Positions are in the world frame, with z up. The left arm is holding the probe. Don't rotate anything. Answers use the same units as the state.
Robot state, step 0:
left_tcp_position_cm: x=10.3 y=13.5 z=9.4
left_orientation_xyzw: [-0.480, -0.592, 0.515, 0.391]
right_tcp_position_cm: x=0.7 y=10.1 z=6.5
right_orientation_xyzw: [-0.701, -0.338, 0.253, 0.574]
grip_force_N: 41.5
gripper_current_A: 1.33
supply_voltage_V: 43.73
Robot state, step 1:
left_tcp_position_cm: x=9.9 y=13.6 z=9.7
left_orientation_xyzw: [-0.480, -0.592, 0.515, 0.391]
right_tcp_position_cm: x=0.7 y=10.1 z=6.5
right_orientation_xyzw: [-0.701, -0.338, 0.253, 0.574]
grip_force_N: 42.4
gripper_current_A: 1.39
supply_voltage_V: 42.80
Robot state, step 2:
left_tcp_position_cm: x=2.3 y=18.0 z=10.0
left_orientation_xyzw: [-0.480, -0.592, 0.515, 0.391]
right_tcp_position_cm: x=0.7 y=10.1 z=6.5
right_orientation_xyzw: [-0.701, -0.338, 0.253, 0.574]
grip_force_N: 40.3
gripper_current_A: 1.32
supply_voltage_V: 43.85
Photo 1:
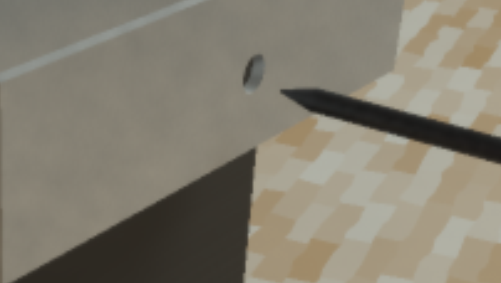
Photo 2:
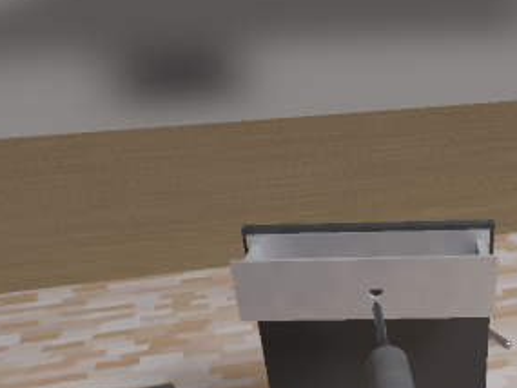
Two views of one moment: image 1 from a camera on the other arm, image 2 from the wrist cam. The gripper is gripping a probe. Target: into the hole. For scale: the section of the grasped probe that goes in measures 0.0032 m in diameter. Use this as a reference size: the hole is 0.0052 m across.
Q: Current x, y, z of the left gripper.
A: x=2.3 y=18.0 z=10.0
